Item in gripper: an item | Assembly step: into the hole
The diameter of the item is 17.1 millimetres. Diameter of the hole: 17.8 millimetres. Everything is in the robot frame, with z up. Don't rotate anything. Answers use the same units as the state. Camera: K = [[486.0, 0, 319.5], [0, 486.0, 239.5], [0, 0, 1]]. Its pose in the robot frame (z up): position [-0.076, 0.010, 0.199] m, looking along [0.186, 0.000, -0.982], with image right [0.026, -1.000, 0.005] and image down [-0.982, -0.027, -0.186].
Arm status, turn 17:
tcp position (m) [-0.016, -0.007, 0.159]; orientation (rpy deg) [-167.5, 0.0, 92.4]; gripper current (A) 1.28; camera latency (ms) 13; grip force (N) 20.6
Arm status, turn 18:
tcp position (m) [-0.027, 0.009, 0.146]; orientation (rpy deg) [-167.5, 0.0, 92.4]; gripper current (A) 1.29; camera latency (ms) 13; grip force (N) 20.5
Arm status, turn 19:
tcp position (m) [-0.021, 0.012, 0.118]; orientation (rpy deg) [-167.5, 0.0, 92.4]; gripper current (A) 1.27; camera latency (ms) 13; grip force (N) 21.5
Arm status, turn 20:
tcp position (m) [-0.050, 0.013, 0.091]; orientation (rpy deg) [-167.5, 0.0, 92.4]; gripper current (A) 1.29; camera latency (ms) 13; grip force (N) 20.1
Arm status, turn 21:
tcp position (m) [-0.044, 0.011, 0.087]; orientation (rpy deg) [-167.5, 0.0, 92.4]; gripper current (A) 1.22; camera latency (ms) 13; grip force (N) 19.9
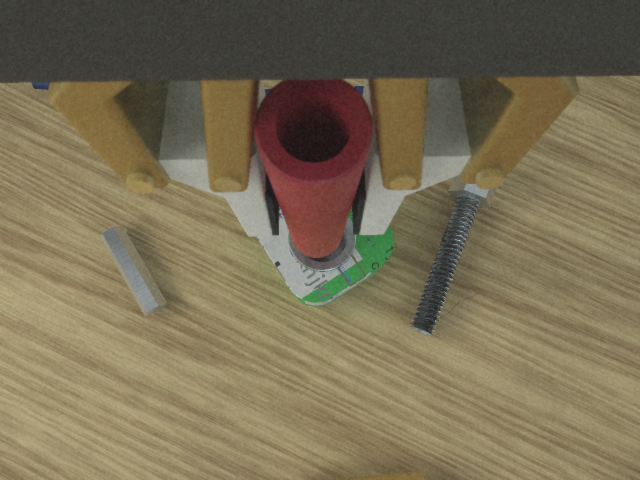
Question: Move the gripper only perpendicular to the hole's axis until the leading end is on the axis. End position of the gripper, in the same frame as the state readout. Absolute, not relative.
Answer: [-0.044, 0.009, 0.087]
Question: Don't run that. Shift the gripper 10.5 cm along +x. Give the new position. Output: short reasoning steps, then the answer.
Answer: Now at [-0.044, 0.011, 0.087]
Move by [0.105, 0.000, 0.000]
x: -0.044 + 0.105 = 0.061
y: 0.011 + 0.000 = 0.011
z: 0.087 + 0.000 = 0.087
Answer: [0.061, 0.011, 0.087]
